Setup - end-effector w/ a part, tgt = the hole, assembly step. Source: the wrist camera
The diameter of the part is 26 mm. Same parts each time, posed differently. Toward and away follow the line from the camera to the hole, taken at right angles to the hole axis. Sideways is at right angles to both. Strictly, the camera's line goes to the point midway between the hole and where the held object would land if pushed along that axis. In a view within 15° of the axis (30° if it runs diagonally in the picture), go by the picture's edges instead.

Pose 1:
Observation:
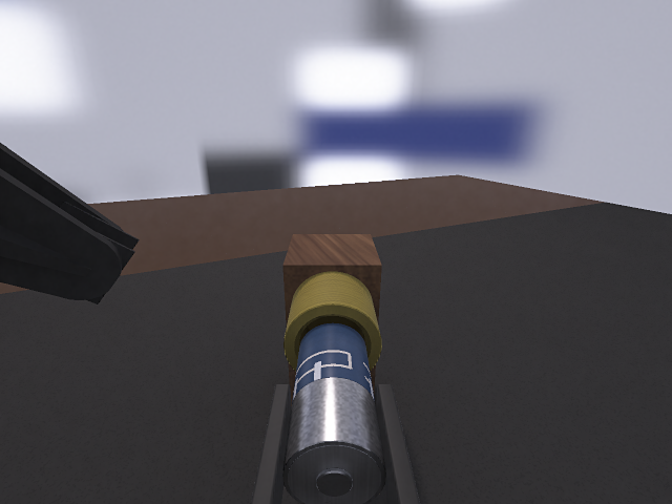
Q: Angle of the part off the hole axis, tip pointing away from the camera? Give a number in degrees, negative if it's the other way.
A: 0

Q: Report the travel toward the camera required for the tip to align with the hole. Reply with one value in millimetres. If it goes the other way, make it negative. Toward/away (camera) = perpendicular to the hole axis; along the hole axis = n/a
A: 0.0

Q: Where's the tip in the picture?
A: [332, 351]

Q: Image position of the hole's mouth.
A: [332, 347]

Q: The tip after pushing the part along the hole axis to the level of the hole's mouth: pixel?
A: [332, 347]

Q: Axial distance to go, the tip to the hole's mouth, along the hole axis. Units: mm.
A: 2.3 mm

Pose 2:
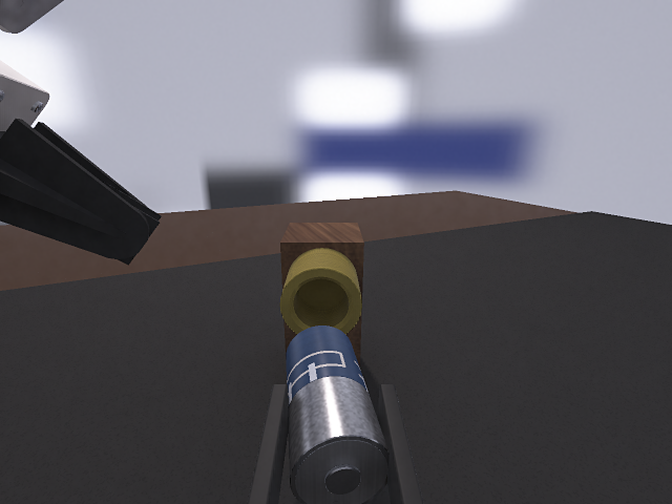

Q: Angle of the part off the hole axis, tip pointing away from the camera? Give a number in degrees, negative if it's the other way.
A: 0

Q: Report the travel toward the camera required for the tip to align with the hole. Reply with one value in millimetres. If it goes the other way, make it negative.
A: 4.5

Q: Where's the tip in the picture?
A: [319, 354]

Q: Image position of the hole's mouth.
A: [321, 306]

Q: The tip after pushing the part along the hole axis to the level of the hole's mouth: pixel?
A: [321, 314]

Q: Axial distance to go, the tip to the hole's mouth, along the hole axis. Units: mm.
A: 30.7 mm

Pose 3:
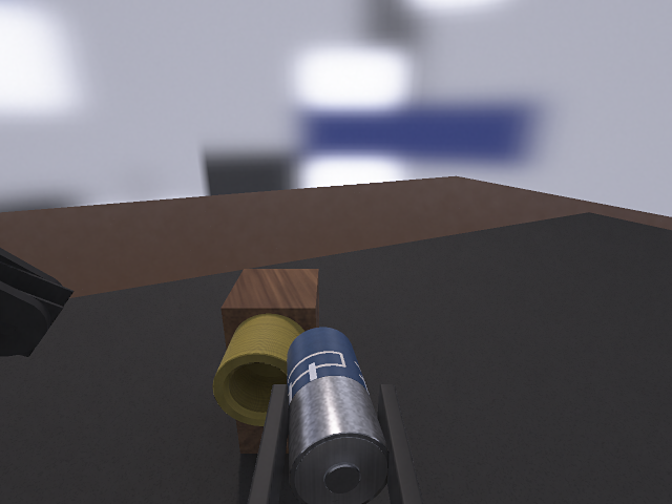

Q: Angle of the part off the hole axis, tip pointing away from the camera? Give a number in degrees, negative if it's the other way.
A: 5

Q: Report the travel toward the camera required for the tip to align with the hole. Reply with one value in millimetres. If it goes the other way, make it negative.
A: -23.7

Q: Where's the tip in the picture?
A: [320, 356]

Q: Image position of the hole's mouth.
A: [259, 392]

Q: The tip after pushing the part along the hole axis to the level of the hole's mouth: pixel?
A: [320, 353]

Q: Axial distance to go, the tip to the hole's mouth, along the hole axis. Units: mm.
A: 1.9 mm

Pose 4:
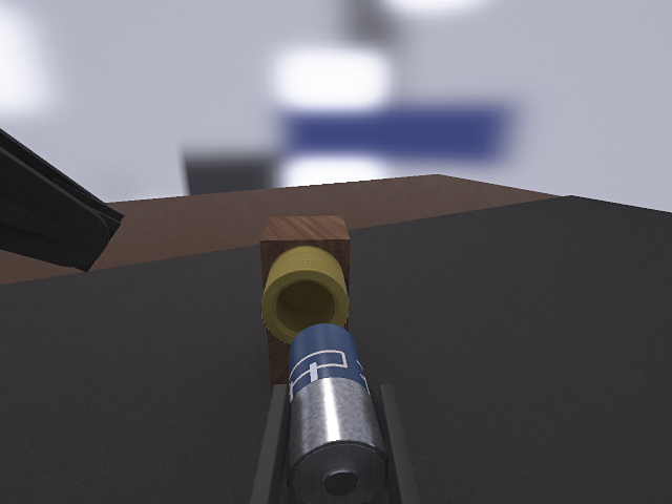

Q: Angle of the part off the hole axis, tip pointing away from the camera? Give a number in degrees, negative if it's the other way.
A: 0

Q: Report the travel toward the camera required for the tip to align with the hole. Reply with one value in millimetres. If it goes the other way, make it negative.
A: 6.0

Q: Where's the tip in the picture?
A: [323, 351]

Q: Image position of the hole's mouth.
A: [305, 310]

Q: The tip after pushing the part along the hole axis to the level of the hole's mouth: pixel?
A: [321, 321]

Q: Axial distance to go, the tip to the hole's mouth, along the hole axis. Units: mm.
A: 20.6 mm

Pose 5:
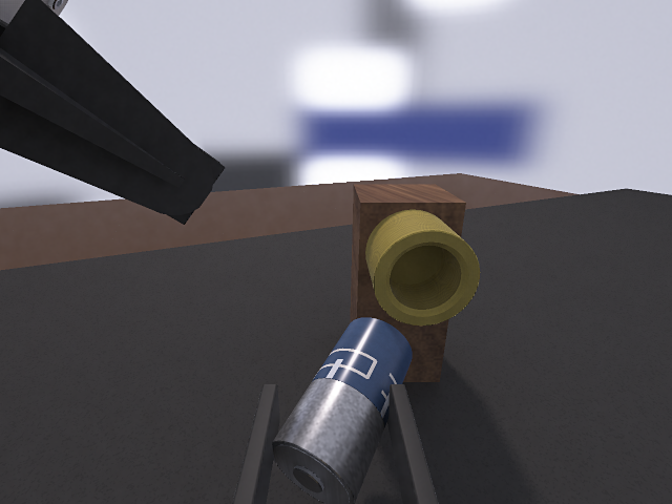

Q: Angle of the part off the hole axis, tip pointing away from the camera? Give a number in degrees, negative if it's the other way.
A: 0

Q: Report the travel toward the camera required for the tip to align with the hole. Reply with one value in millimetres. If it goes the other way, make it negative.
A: 14.8

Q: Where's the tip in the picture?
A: [378, 344]

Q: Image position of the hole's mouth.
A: [426, 281]

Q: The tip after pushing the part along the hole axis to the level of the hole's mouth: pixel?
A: [376, 334]

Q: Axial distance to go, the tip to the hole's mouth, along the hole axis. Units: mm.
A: 6.5 mm

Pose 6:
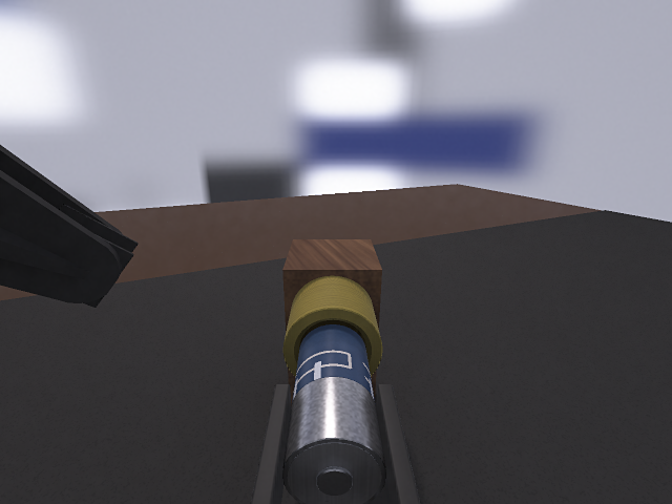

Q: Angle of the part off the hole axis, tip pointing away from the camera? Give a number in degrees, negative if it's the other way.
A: 0

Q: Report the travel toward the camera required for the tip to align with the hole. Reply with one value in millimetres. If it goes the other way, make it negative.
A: 0.0

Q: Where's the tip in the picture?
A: [332, 352]

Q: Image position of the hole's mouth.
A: [332, 352]

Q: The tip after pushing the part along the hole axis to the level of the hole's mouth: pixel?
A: [332, 352]

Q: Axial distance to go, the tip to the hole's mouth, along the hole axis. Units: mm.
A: 0.4 mm

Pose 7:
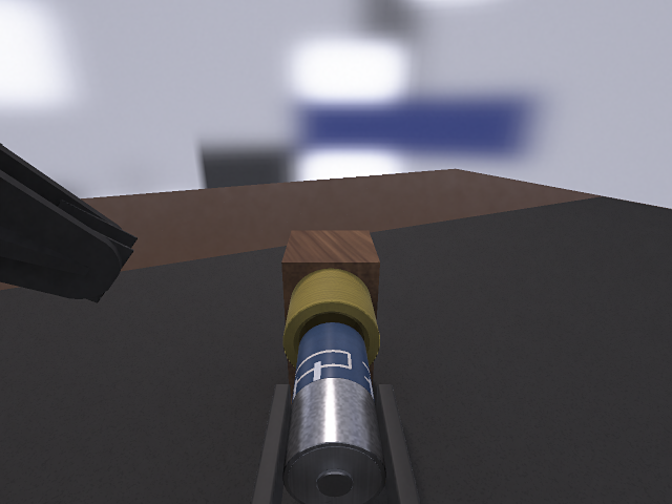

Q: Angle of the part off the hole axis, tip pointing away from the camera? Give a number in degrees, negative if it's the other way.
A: 0

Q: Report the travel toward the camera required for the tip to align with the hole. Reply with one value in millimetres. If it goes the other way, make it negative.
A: 0.0

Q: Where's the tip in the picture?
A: [332, 350]

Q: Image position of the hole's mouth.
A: [331, 344]

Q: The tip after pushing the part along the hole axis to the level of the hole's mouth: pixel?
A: [332, 344]

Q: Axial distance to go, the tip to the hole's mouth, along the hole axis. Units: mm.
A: 3.8 mm

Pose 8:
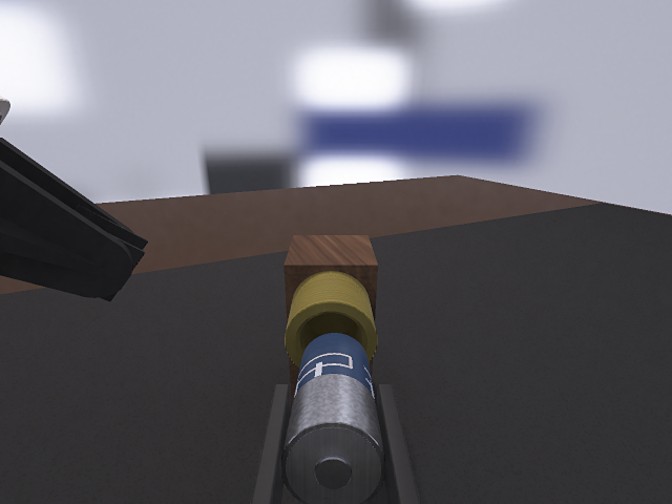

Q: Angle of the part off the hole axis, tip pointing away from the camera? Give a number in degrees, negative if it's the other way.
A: 10

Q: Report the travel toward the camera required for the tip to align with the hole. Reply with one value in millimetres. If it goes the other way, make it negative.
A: 2.1

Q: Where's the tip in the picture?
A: [334, 363]

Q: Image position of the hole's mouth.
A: [331, 342]

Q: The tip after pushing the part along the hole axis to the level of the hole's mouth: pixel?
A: [334, 346]

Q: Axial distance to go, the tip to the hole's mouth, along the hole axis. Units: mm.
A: 10.4 mm
